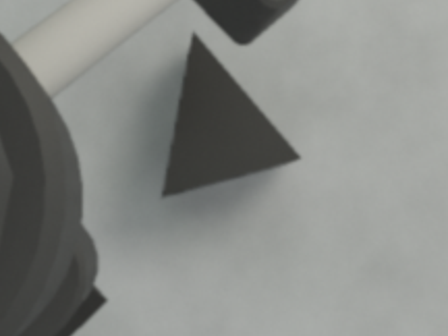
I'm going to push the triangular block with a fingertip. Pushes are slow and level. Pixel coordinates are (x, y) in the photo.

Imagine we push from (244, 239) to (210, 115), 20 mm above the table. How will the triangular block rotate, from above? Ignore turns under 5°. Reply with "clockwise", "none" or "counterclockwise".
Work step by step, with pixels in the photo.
In the photo, it goes mostly up.
The center of mass is at (215, 133).
The push's line passes through the center of mass.
Pushing up, through the center of mass, slides it with almost no turn.
Answer: none
